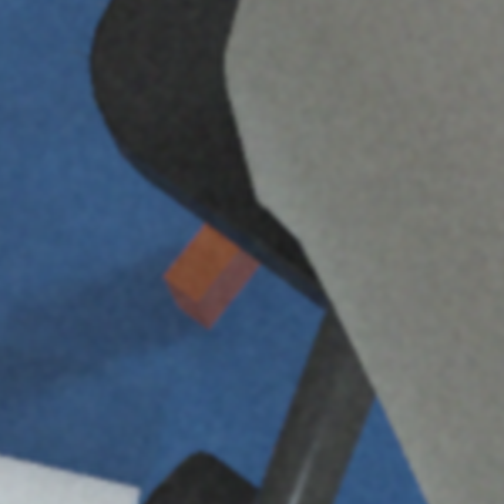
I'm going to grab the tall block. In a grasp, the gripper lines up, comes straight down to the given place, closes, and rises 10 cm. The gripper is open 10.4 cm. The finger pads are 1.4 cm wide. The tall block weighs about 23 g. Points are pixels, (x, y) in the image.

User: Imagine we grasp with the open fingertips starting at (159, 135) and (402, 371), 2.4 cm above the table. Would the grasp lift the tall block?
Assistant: Yes
